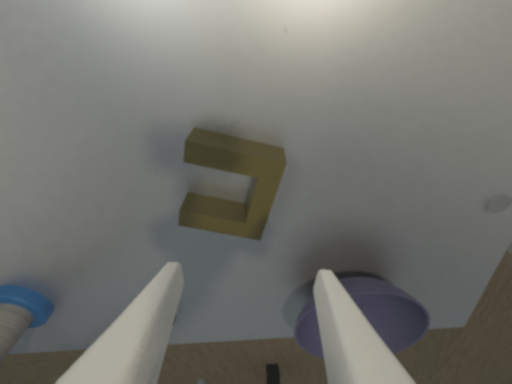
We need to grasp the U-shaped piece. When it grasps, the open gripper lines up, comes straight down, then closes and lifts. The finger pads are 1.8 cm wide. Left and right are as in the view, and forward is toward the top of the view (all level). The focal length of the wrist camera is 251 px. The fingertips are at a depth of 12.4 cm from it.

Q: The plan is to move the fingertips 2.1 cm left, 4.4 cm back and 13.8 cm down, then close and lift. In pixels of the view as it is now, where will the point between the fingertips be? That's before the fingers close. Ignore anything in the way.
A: (235, 193)

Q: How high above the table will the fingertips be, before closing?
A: 1.3 cm

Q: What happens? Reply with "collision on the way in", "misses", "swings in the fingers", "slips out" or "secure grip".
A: collision on the way in

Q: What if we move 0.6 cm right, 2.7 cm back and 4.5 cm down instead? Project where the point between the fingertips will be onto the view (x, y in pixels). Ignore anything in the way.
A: (261, 247)

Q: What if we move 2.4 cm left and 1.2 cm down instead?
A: (206, 257)

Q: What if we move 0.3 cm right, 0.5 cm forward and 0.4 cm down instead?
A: (255, 262)

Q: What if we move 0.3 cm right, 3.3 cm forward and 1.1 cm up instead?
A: (253, 244)

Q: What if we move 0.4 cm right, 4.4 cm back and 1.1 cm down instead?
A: (258, 307)

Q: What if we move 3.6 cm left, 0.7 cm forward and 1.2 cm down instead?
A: (181, 246)

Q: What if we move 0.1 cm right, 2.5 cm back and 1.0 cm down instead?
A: (252, 290)

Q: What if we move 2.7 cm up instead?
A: (246, 332)
